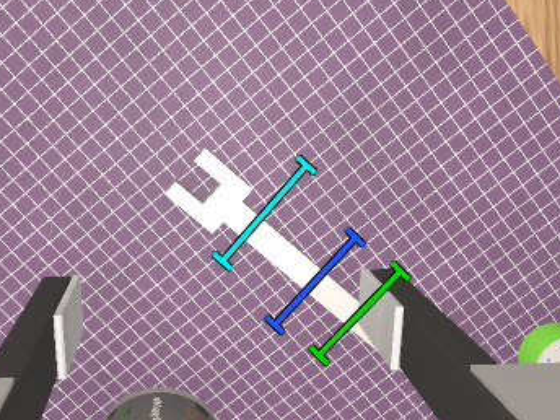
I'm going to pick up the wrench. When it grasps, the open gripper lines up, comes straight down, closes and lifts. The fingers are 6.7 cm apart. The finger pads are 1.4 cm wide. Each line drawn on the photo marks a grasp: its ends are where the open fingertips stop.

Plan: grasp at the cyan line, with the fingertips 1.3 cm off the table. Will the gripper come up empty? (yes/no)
yes
